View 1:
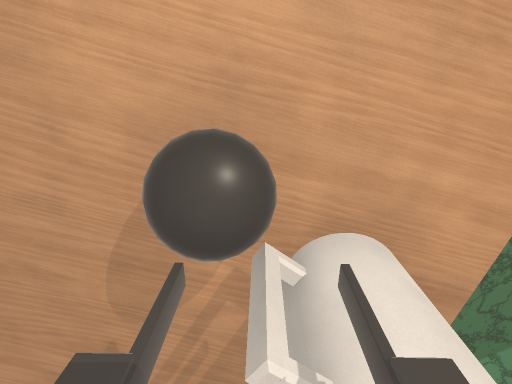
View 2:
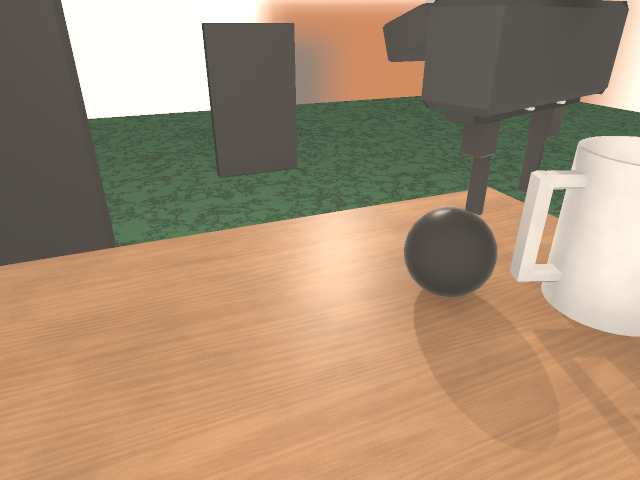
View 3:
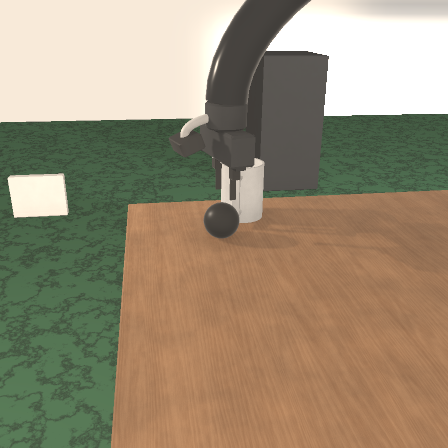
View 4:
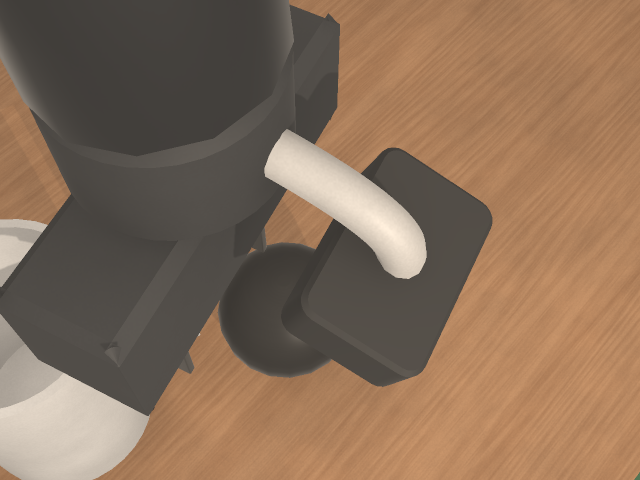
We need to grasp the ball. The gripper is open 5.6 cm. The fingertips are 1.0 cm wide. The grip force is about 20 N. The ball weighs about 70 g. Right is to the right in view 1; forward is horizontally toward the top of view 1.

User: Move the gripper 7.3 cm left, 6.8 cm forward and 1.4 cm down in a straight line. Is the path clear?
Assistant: Yes.
